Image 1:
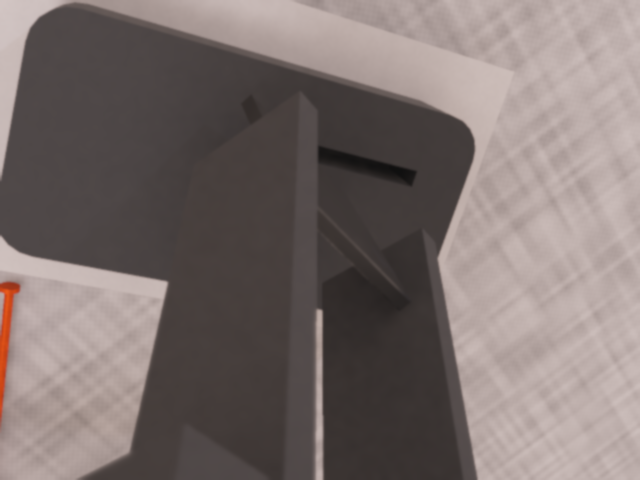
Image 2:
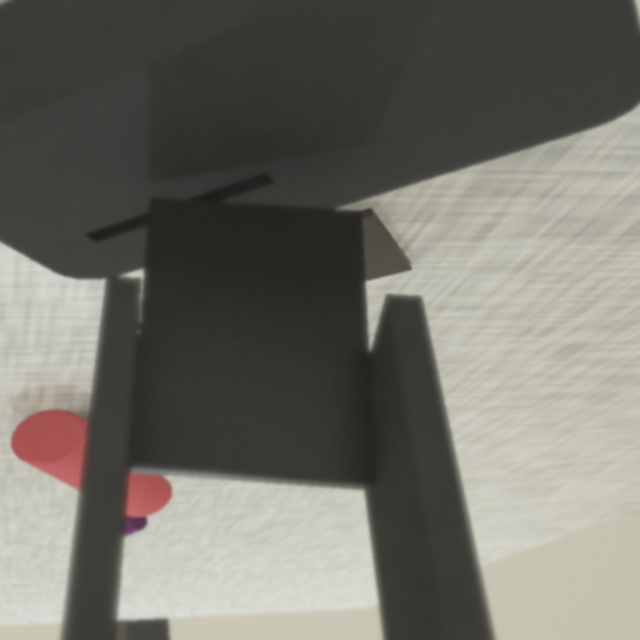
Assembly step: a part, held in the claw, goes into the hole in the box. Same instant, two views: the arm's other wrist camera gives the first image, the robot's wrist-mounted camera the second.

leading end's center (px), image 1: [296, 151]
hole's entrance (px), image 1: [348, 162]
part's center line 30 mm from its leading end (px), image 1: [347, 244]
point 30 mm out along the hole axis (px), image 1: [408, 218]
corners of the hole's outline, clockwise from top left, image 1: [279, 135], [417, 170], [411, 187], [274, 152]
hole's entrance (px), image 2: [176, 209]
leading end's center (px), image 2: [254, 208]
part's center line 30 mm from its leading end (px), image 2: [251, 459]
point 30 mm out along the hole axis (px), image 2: [199, 456]
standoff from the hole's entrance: 3.0 mm
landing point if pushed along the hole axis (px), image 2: [251, 185]
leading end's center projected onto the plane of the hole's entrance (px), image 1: [292, 147]
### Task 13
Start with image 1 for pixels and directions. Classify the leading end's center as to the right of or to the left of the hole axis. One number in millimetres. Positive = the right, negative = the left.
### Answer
-9.3
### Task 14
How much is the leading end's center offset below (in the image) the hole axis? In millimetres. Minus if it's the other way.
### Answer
-3.1
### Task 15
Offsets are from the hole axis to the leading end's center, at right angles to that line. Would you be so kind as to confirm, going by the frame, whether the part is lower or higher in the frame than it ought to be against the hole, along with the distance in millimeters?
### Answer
Higher, 3.1 mm
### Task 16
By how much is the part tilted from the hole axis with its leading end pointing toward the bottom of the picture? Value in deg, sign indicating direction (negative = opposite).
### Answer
-9
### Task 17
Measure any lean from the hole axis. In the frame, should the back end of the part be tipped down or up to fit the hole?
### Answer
up
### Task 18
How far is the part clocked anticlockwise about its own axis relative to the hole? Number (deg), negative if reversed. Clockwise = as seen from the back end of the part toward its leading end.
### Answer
-32
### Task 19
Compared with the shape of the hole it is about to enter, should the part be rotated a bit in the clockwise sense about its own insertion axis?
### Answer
No
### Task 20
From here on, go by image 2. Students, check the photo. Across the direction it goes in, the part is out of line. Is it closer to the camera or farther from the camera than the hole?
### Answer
Closer
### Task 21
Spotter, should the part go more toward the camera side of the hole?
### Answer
No
